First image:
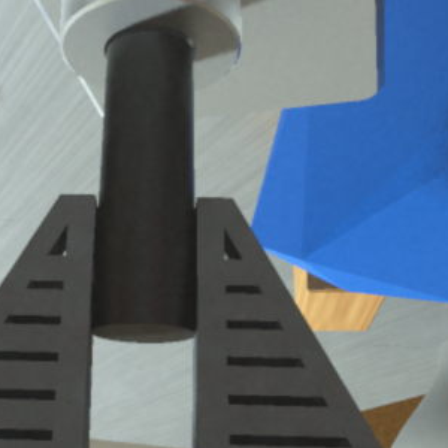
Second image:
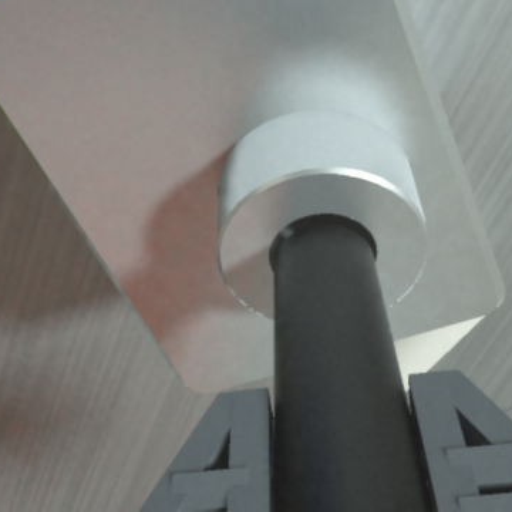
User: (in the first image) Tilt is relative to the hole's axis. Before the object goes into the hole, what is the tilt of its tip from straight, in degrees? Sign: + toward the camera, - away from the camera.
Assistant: +6°
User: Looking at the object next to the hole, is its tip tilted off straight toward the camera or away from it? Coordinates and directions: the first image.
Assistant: Its tip is tilted off toward the camera.
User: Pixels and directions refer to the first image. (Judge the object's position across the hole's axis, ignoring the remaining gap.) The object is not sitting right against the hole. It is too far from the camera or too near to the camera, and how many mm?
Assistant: Too near to the camera, by 1 mm.
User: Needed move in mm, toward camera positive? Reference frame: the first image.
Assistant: -1 mm
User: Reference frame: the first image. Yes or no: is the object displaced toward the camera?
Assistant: Yes
